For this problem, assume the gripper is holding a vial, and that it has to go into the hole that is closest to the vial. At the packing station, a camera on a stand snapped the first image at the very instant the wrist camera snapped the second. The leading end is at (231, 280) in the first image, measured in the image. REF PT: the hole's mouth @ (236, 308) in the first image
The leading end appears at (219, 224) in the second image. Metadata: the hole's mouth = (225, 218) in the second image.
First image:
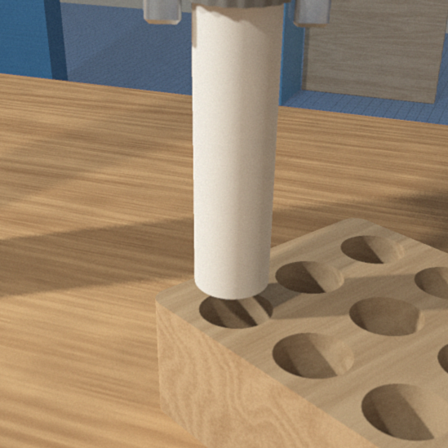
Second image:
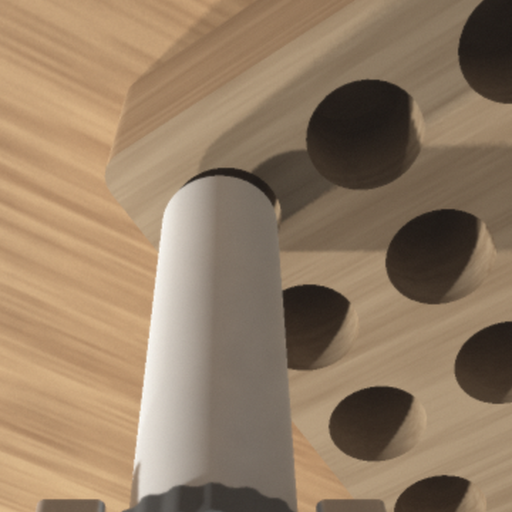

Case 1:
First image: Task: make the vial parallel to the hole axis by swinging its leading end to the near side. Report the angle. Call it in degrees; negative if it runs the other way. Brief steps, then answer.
Leading end at (231, 280)
50 mm back along its center line: (234, 157)
If it were straight, that would be at (233, 153)
The difference has a component of 3.2 px to the near side
At about 0.98 px/mm, that's 3.2 / 0.98 = 3.3 mm
Its rear end leans asin(3.3 / 50) = 4° that way, so its leading end points to the far side
So: 4
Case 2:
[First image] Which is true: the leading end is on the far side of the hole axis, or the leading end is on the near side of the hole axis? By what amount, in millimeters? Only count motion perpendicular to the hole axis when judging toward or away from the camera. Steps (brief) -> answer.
The first image: leading end at (231, 280), hole at (236, 308)
The second image: leading end at (219, 224), hole at (225, 218)
Let g be the gap along the axis, d the offset away from the first image's camera, and s the offset to the right in the first image
s ≈ -1.9 mm
In the first image it looks 10.7 mm out along the axis: 0.86 g + 0.51 d = 10.7
In the second image it looks 1.4 mm out along the axis: 0.46 g - 0.88 d + 0.12 s = 1.4
Solving: g = 10.3 mm, d = 3.6 mm
So: 3.6 mm to the far side
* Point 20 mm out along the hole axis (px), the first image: (236, 262)
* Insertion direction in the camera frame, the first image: [-0.01, 0.86, 0.52]
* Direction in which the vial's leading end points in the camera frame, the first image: [-0.02, 0.82, 0.57]
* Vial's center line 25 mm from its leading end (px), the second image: (218, 282)
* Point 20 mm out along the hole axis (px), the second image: (225, 257)
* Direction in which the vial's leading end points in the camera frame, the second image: [0.03, -0.60, 0.80]
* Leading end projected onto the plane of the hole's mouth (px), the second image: (220, 205)
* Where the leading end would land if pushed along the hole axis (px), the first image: (231, 304)
